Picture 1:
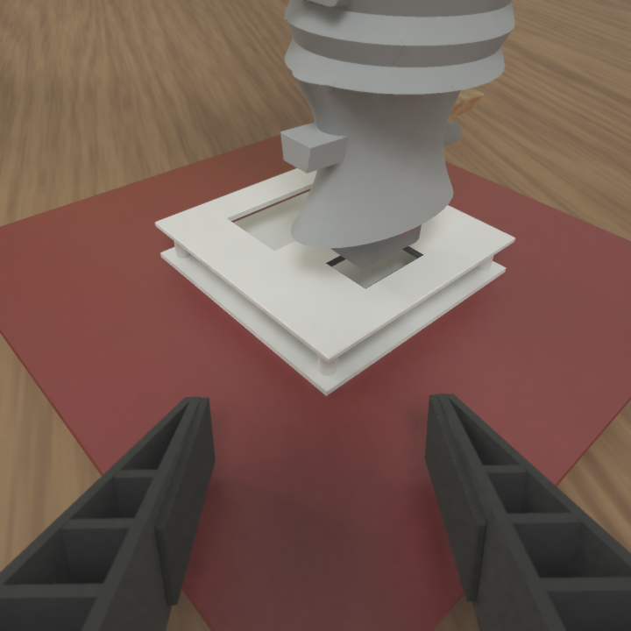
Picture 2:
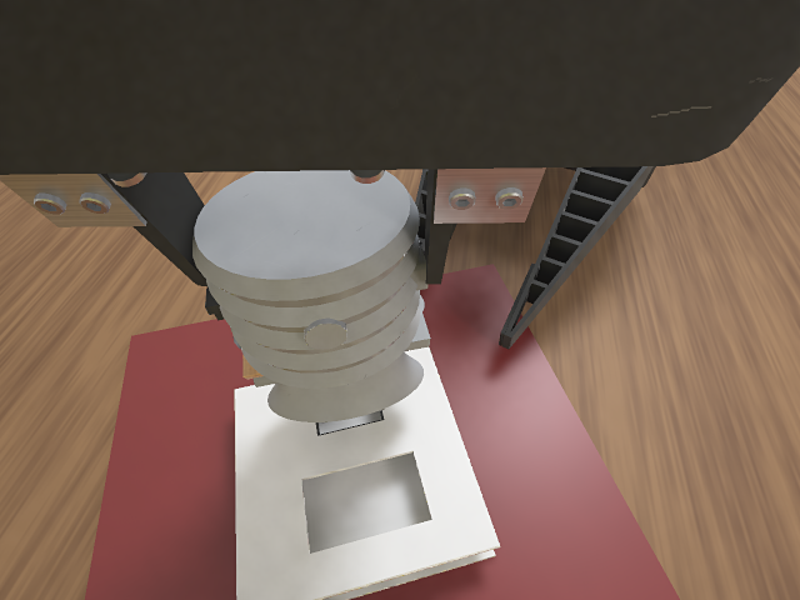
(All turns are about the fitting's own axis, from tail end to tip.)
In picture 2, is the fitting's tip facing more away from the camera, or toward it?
away
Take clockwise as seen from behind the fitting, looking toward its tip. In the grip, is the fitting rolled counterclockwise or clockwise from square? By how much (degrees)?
counterclockwise, 12°
